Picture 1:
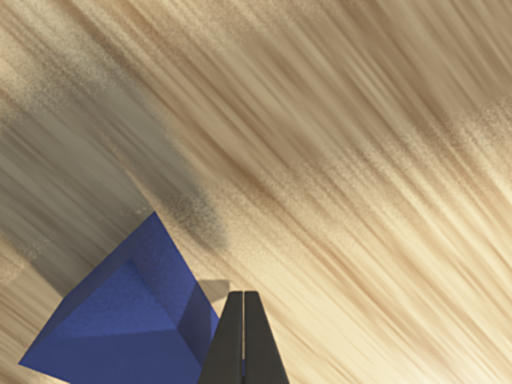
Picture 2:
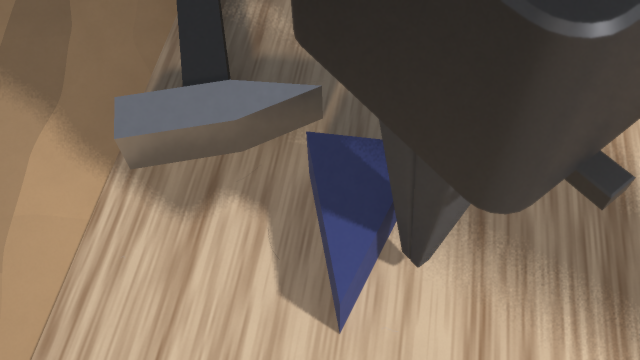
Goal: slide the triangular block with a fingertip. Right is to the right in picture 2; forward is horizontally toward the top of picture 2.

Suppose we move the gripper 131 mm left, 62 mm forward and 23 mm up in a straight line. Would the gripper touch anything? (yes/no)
yes
